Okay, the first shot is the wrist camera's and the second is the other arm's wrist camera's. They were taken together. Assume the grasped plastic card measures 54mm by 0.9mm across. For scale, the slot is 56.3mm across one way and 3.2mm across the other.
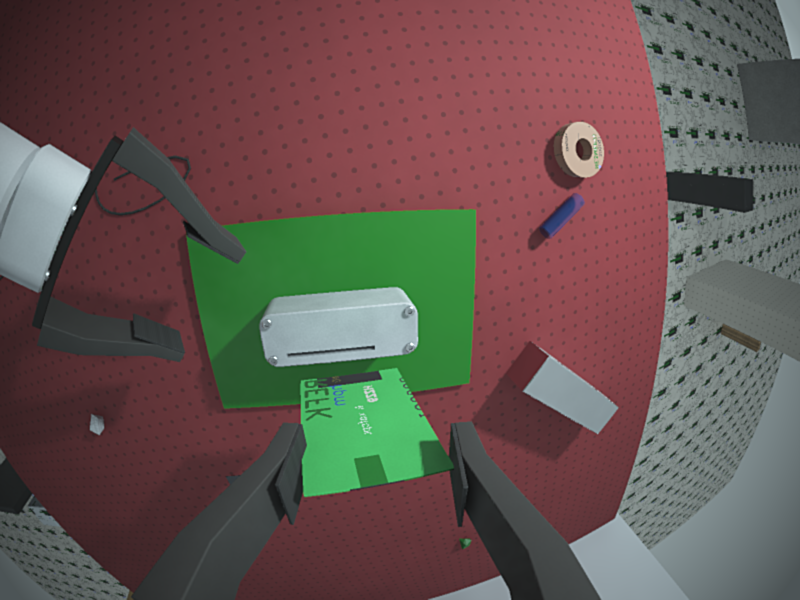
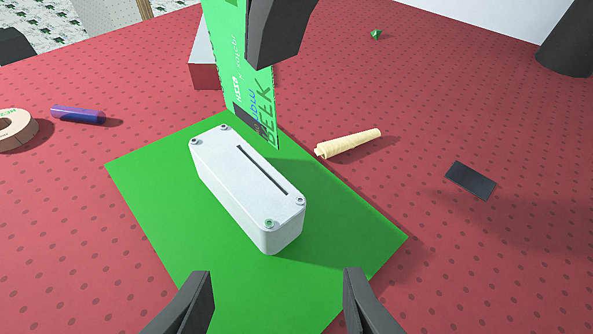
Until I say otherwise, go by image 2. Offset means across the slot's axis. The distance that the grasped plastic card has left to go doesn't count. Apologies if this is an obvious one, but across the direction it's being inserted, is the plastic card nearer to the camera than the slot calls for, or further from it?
further
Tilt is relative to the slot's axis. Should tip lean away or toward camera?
away
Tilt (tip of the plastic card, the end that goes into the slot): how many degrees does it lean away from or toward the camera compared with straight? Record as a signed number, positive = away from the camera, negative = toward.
-2°
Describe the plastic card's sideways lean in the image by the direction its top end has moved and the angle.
Left, 4°
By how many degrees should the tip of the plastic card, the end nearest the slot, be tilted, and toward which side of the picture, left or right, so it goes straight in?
4° to the left
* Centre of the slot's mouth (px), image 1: (330, 351)
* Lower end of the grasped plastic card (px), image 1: (349, 375)
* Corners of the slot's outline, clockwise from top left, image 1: (286, 353), (374, 345), (375, 349), (287, 358)
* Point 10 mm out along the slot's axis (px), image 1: (330, 359)
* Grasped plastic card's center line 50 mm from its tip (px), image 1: (364, 427)
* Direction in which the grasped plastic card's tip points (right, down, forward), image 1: [-0.25, -0.26, 0.93]
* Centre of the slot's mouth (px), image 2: (261, 168)
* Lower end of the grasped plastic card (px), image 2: (250, 127)
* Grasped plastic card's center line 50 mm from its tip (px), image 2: (237, 47)
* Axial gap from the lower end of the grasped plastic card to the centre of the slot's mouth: 30 mm
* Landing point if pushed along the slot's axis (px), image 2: (253, 159)
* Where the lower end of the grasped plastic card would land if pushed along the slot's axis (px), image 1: (346, 351)
